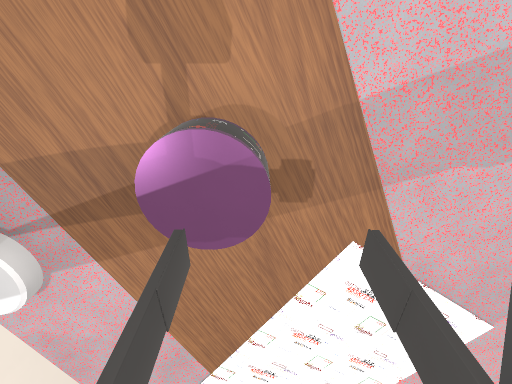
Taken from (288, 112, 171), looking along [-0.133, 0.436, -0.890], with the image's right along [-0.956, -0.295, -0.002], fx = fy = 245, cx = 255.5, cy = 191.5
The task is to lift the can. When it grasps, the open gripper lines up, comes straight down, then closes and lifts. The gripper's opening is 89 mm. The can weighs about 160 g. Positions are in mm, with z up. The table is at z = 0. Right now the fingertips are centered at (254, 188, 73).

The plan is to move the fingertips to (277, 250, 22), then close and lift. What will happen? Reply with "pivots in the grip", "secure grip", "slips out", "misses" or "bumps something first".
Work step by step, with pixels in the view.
Open fingertips: (162, 258) and (274, 258)
Their height above the table: 22 mm
Way in: clear.
Between the pads: nothing. They close 7 mm to the side of it.
Answer: misses
